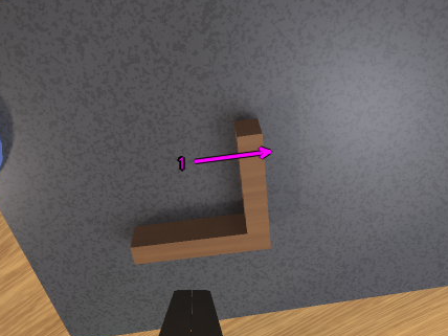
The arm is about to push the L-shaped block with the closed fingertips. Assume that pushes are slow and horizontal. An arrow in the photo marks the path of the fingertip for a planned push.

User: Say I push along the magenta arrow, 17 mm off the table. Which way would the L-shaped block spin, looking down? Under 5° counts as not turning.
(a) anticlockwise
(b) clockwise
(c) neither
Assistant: b

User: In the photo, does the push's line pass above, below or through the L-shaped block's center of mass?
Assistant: Above it

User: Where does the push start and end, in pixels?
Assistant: From (195, 161) to (269, 151)
